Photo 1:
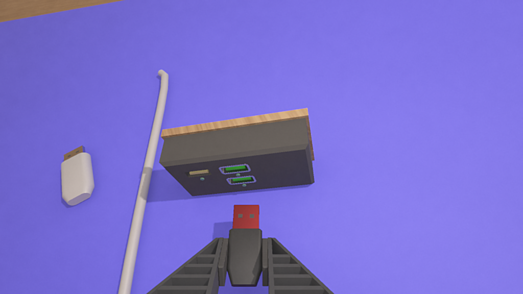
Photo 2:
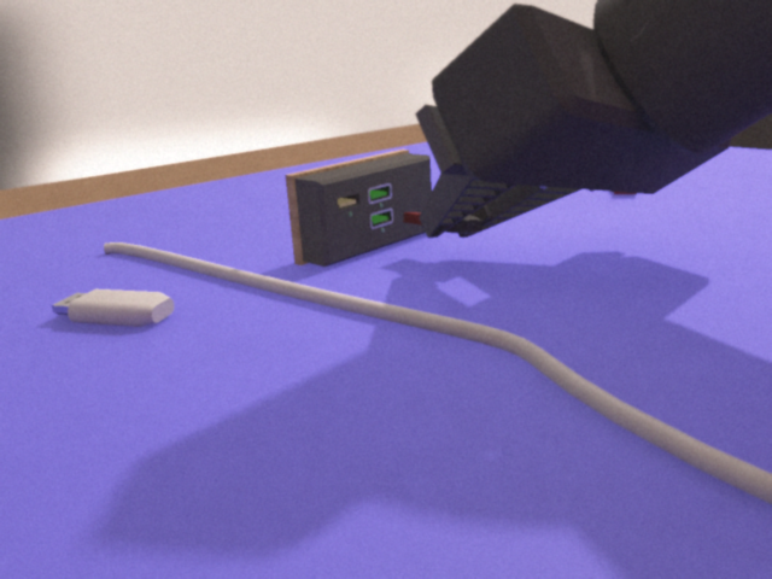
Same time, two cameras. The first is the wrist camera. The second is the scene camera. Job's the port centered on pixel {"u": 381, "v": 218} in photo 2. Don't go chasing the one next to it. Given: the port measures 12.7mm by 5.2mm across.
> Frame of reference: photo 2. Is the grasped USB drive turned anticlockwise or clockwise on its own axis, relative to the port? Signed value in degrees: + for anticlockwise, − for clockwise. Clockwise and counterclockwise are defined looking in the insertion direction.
-13

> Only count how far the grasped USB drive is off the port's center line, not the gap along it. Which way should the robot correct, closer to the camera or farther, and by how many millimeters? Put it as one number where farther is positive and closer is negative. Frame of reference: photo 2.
-3 mm

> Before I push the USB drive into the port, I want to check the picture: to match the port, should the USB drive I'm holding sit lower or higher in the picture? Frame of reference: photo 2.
lower

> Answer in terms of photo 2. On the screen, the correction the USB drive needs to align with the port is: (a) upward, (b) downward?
(b) downward
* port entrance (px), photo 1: (241, 180)
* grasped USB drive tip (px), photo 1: (246, 206)
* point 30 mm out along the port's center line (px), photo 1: (238, 238)
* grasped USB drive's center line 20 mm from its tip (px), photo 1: (245, 249)
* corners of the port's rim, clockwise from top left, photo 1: (227, 179), (252, 176), (254, 181), (231, 183)
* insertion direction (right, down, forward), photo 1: [0.00, -0.82, 0.57]
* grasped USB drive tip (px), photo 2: (412, 217)
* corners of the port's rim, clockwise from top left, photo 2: (371, 215), (391, 209), (391, 221), (372, 227)
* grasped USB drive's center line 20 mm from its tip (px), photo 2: (447, 222)
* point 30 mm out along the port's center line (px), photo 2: (432, 227)
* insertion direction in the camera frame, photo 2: [-0.72, -0.18, 0.67]
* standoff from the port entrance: 15 mm
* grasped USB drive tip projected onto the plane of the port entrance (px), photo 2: (387, 213)
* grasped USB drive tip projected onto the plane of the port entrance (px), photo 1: (247, 178)
